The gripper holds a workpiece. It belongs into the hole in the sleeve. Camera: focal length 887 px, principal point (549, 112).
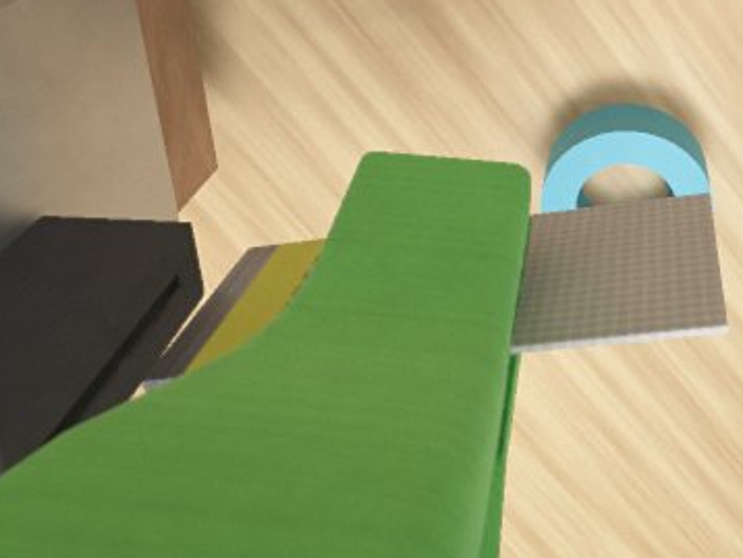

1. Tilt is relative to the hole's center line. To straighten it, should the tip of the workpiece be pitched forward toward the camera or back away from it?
The tip should be pitched forward toward the camera.
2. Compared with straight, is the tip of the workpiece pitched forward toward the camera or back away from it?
The tip is pitched back away from the camera.
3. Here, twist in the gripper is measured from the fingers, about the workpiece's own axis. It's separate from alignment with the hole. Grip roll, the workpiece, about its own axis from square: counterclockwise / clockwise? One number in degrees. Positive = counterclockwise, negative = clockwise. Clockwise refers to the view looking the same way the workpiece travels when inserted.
-12
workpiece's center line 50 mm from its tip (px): (682, 257)
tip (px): (203, 311)
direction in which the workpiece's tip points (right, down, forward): [-0.98, 0.14, 0.17]
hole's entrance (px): (122, 355)
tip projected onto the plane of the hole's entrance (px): (176, 310)
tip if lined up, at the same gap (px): (152, 357)
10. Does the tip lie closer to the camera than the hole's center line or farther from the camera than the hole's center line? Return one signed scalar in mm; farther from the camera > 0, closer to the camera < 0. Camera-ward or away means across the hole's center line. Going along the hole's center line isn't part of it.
+9.1
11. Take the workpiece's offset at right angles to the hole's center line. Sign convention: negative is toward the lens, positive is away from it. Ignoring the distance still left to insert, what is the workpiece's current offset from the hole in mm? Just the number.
9.1
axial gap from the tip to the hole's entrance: 2.9 mm
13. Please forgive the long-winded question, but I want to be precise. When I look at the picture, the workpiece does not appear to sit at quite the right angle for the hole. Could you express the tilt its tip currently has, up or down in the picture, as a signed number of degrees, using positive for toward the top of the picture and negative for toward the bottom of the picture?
-8°
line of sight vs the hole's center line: 62°
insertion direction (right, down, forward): [-1.00, -0.03, 0.07]
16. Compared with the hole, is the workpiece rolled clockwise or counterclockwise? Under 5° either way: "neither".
neither
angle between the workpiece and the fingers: 91°
